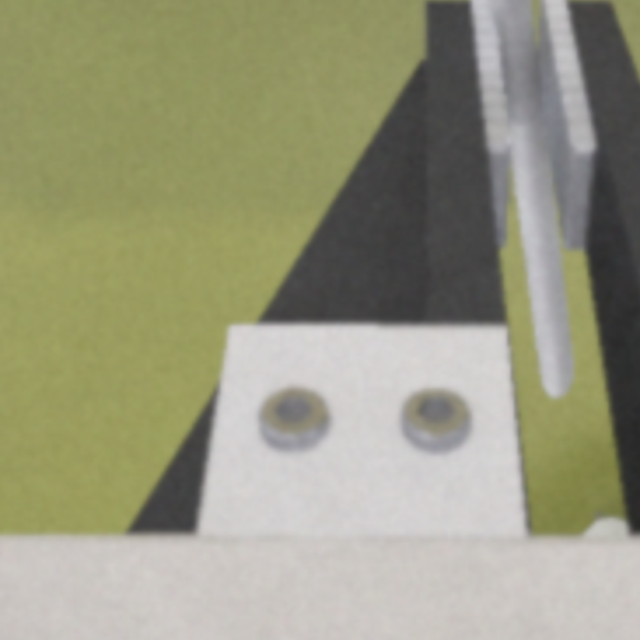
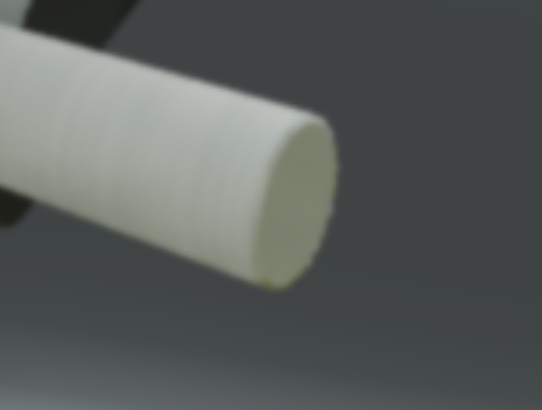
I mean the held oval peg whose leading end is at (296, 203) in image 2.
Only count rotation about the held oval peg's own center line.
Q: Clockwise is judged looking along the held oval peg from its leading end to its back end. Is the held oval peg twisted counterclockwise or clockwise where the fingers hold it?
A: counterclockwise
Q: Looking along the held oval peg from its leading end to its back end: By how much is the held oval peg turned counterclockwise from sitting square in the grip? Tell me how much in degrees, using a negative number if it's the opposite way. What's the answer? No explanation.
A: +8
